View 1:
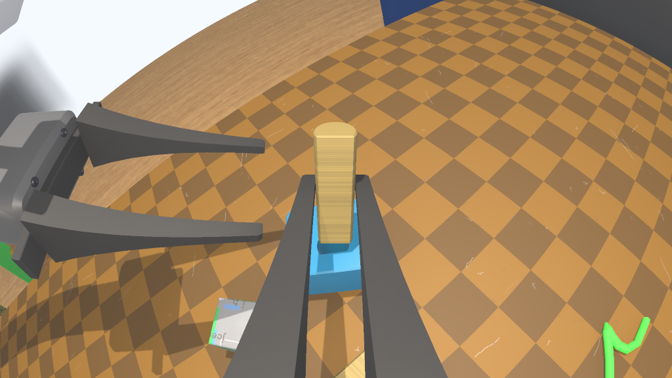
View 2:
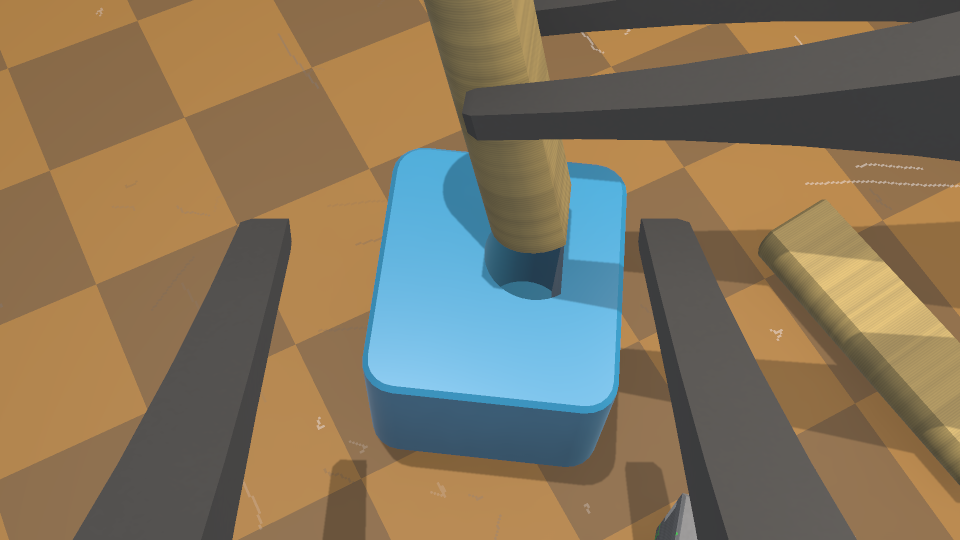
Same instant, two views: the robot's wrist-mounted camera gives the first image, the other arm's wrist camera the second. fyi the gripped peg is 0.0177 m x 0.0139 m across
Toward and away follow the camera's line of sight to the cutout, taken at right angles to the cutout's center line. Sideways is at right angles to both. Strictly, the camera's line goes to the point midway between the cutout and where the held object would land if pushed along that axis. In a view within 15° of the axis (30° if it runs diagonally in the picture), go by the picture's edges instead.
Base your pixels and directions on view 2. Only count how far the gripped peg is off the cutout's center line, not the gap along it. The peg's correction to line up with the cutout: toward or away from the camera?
Toward
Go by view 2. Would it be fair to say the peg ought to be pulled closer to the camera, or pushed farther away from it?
pulled
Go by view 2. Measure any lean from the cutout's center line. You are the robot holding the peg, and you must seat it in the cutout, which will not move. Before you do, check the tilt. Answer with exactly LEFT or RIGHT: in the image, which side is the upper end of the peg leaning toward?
LEFT
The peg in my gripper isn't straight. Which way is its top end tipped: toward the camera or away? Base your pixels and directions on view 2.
Away from the camera.
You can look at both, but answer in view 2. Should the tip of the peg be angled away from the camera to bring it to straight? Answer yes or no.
yes
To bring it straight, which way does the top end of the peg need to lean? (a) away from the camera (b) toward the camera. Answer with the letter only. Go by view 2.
b
